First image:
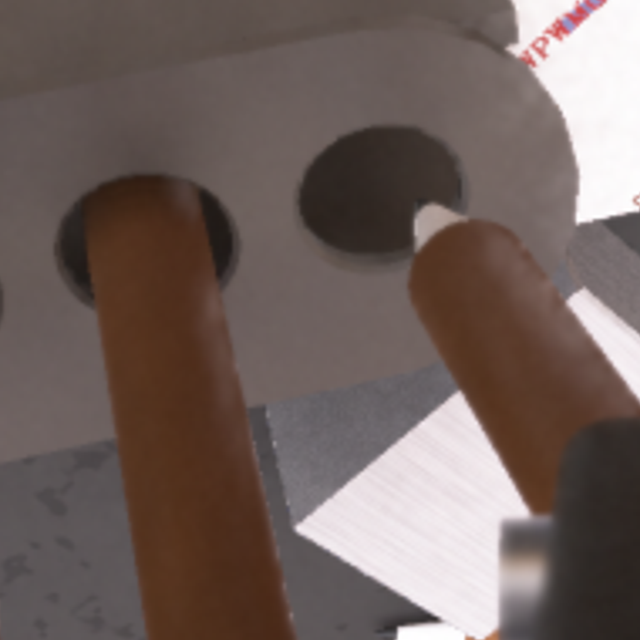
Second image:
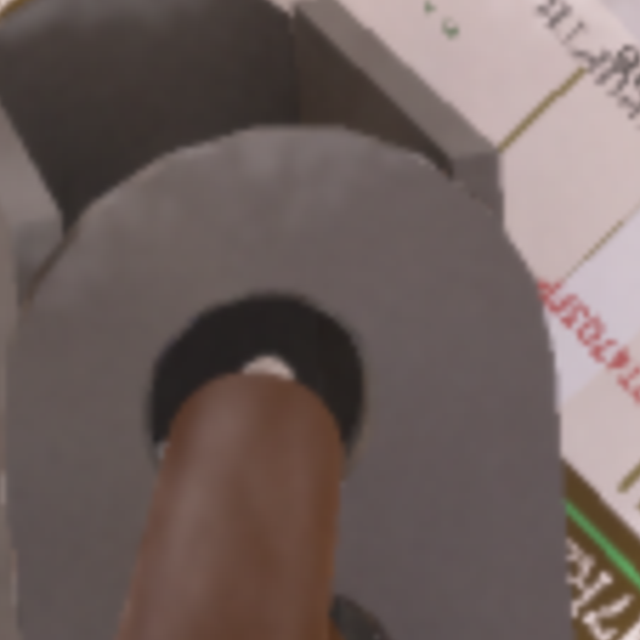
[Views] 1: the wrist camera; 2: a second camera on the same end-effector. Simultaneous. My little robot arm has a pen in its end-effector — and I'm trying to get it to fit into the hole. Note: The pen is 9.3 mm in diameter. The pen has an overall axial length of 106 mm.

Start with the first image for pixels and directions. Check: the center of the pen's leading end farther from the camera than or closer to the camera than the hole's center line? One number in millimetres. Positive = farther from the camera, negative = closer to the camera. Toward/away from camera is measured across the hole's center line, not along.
+1.1

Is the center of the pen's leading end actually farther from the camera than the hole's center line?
yes

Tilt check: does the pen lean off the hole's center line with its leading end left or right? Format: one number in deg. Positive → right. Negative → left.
-5

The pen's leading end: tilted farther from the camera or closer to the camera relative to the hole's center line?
farther

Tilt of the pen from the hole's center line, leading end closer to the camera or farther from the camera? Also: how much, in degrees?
farther, 15°
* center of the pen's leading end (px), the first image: (420, 203)
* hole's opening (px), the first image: (382, 201)
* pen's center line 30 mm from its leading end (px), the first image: (517, 352)
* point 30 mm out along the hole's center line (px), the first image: (464, 452)
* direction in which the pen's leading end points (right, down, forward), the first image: [-0.30, -0.52, 0.80]
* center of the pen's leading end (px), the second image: (271, 358)
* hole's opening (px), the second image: (261, 407)
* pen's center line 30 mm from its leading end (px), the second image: (239, 544)
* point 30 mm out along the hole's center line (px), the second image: (392, 613)
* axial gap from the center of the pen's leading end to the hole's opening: 0.3 mm
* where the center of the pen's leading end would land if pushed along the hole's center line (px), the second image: (270, 357)
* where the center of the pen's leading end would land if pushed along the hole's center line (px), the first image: (419, 201)
